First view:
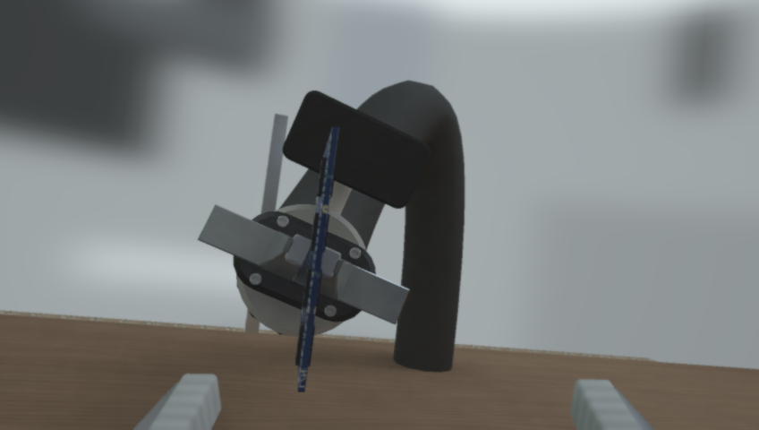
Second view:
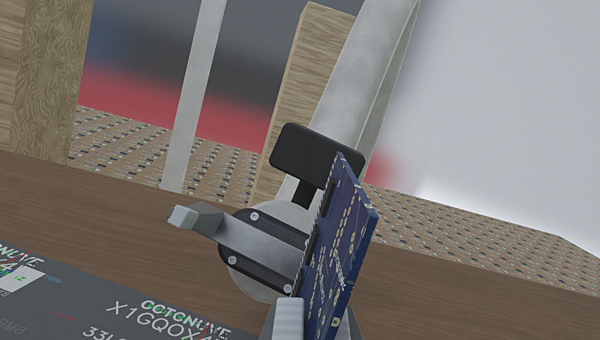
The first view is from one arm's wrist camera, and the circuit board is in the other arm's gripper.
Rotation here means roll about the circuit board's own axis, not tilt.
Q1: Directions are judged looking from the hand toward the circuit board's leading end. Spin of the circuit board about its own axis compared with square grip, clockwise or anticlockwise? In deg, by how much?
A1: Clockwise, 17°

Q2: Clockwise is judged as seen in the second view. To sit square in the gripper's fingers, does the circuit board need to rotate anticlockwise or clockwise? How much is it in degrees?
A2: Anticlockwise, 17°

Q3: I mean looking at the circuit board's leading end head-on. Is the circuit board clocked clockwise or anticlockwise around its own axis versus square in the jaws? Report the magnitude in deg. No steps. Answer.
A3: Anticlockwise, 17°
